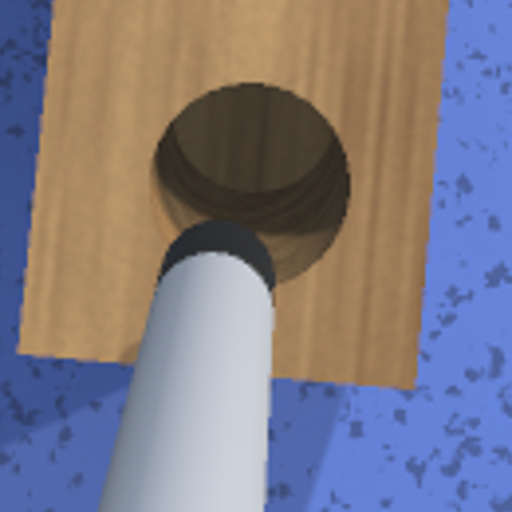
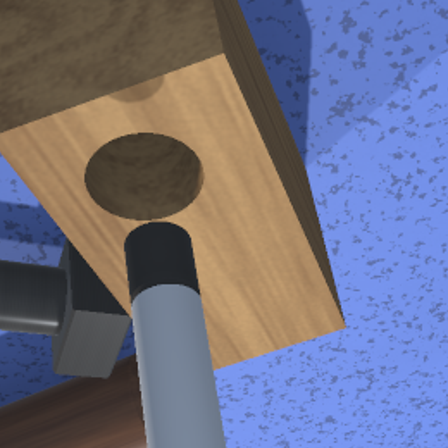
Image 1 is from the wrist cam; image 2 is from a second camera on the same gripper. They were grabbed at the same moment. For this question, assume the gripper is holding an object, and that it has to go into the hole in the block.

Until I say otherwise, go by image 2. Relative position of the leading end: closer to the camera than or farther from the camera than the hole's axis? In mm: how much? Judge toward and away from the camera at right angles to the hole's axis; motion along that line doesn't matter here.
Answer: 3.5 mm closer
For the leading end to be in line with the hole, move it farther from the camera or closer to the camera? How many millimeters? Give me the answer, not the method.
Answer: 3.5 mm farther
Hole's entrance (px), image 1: (249, 185)
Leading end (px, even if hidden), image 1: (217, 275)
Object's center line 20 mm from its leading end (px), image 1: (204, 362)
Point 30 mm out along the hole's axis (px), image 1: (242, 295)
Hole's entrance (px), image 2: (145, 178)
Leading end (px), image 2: (157, 238)
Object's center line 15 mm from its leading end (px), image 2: (171, 341)
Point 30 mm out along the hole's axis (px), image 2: (169, 371)
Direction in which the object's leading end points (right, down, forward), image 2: [-0.21, -0.83, 0.52]
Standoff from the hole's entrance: 13.6 mm
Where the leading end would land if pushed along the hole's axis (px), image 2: (146, 157)
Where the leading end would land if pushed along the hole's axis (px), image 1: (223, 226)
